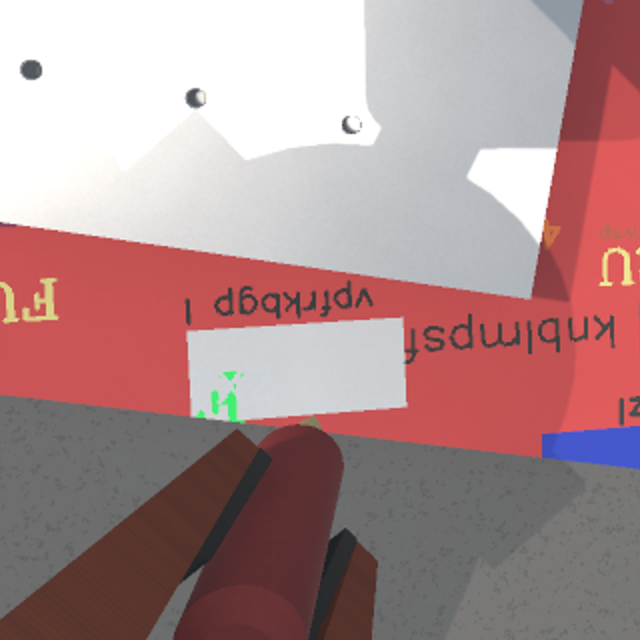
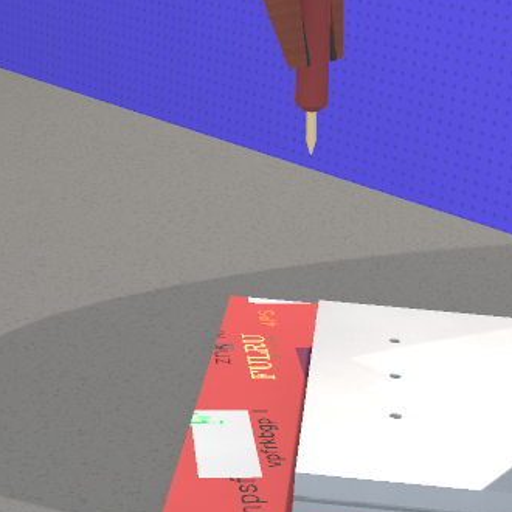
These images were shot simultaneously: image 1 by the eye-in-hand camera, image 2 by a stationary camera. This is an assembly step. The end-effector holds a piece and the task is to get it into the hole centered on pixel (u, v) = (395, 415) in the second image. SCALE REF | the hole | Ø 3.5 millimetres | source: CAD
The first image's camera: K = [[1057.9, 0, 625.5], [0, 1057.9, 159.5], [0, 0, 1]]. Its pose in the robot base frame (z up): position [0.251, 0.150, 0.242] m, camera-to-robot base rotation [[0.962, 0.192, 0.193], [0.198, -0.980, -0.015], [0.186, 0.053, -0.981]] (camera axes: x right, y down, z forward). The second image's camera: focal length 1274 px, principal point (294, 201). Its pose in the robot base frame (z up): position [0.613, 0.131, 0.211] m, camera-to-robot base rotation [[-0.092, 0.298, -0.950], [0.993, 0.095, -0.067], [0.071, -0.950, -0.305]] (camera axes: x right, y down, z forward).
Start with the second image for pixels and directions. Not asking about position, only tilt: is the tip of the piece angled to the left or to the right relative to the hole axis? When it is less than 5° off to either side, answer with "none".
none

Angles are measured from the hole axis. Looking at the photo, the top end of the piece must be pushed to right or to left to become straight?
right

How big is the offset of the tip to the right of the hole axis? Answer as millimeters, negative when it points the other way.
-34

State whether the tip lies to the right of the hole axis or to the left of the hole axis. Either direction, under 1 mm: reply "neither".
left

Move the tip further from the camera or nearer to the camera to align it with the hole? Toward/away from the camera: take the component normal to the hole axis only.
further

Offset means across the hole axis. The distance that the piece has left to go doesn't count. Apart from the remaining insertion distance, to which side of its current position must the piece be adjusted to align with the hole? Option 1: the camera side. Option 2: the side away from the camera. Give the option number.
2
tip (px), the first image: (313, 417)
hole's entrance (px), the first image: (351, 124)
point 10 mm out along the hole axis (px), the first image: (347, 126)
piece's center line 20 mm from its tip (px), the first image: (291, 484)
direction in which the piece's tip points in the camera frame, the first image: [-0.18, -0.11, 0.98]
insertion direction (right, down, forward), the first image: [-0.19, -0.05, 0.98]
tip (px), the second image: (310, 154)
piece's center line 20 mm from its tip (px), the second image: (311, 89)
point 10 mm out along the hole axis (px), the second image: (398, 388)
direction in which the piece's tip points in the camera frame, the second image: [-0.01, 0.95, 0.30]
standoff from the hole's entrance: 87 mm
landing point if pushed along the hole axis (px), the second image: (290, 415)
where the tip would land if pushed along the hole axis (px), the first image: (357, 293)

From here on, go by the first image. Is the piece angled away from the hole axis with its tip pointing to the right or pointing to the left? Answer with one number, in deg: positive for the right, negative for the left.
0.5

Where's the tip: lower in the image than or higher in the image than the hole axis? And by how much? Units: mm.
34 mm lower
